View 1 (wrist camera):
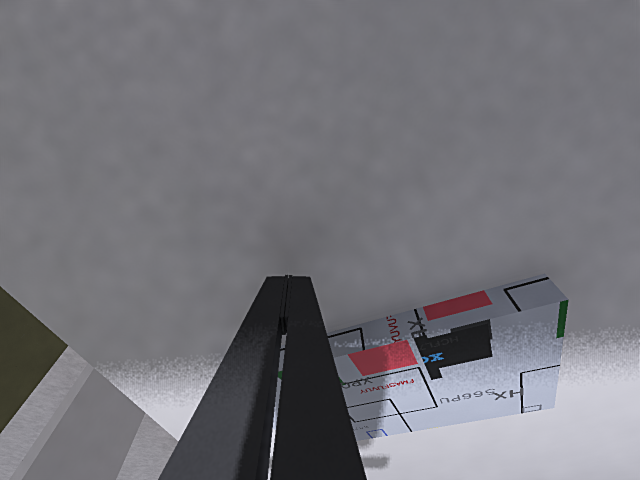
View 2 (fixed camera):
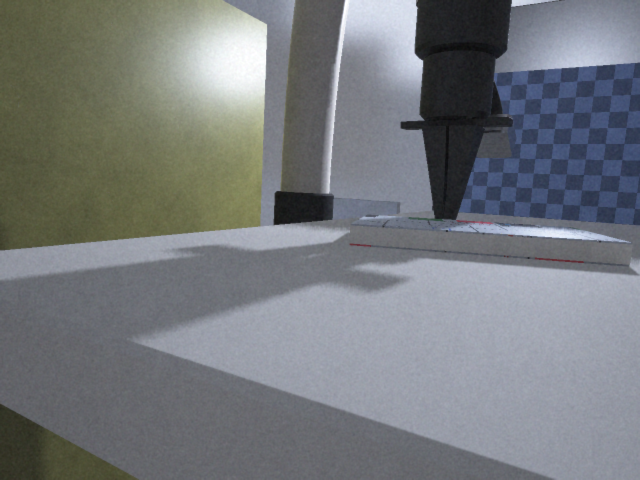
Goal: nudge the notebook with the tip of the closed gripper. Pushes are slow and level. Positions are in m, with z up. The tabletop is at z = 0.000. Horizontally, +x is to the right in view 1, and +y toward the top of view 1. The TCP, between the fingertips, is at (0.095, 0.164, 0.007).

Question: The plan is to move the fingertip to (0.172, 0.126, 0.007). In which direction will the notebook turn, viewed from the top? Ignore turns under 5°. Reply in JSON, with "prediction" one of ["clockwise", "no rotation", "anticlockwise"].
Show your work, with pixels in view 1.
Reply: The push goes from (289, 283) to (476, 345).
In view 1, it goes mostly right.
The center of mass is at (391, 385).
The push's line passes above the center of mass.
Pushing right, above the center of mass, turns it clockwise.
Answer: {"prediction": "clockwise"}

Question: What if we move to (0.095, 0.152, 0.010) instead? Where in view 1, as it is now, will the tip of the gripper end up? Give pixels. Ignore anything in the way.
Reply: (291, 311)

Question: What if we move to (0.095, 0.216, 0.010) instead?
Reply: (273, 131)

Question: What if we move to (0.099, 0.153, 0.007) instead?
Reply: (303, 306)
